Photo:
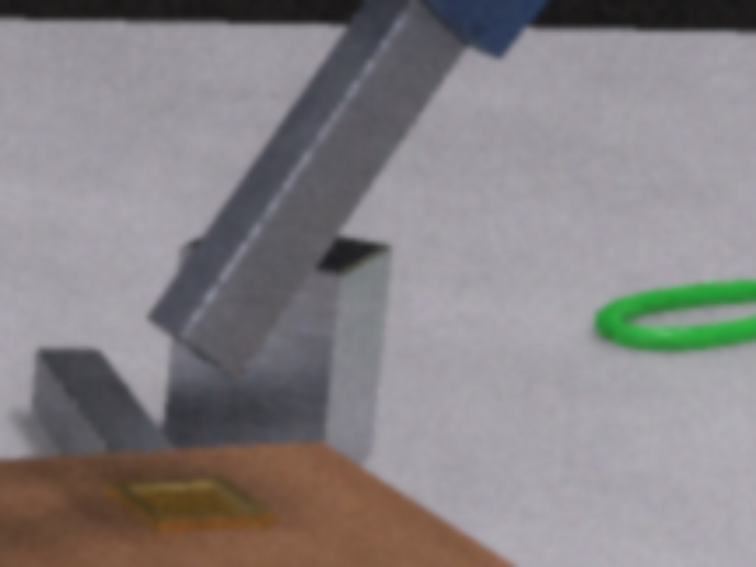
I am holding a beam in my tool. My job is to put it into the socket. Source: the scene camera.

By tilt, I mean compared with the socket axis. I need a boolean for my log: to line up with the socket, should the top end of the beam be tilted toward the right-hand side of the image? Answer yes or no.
no

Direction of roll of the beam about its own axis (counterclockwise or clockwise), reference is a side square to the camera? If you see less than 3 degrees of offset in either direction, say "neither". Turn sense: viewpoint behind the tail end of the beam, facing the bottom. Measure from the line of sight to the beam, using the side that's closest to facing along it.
Counterclockwise

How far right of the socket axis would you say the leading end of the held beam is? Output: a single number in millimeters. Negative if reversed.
-1.4

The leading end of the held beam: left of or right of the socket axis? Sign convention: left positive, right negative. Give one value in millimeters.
1.4

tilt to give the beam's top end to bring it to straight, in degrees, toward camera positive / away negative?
+21°

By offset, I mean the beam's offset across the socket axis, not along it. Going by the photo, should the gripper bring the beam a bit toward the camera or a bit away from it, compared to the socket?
A bit away from the camera, 2.5 mm.

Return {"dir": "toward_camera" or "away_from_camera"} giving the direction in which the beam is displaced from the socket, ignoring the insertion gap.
{"dir": "toward_camera"}

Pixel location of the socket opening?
(190, 498)

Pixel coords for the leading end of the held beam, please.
(192, 348)

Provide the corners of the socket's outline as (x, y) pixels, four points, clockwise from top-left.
(133, 487), (210, 482), (248, 509), (170, 513)

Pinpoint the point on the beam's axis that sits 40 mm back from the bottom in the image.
(383, 72)

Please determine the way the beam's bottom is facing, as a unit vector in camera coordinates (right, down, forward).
[-0.57, 0.82, -0.02]

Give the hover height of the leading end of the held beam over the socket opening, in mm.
19.3 mm

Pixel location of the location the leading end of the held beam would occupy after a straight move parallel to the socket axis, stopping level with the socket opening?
(178, 503)

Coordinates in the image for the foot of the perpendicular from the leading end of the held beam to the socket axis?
(204, 343)
